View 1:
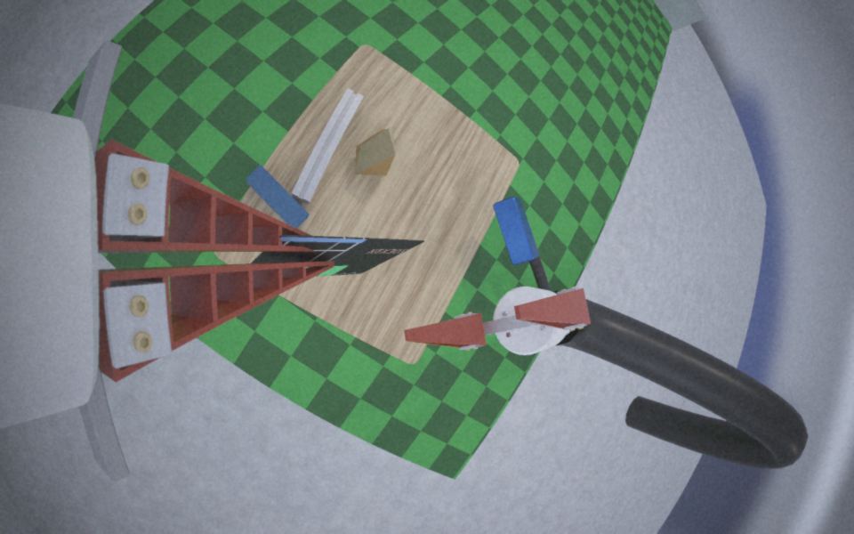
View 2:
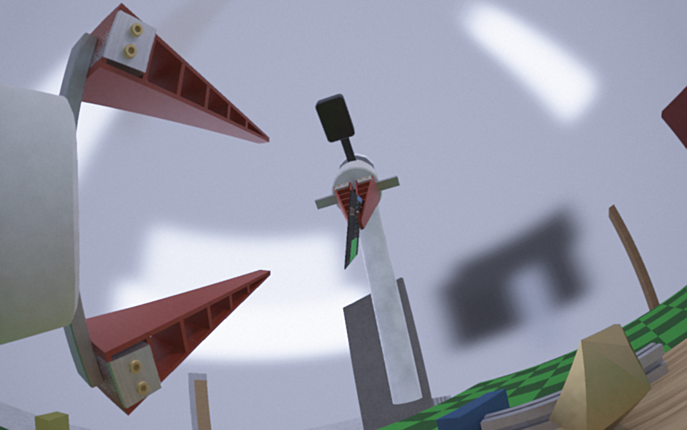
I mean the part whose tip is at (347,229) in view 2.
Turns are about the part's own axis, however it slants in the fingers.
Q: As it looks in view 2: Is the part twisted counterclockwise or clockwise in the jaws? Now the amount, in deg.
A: 20.1 deg clockwise

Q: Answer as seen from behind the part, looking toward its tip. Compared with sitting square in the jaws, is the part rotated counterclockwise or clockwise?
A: counterclockwise

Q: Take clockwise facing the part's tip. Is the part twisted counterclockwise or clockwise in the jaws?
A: clockwise

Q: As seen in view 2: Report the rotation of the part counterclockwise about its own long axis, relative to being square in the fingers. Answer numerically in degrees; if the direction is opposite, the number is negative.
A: -20.1
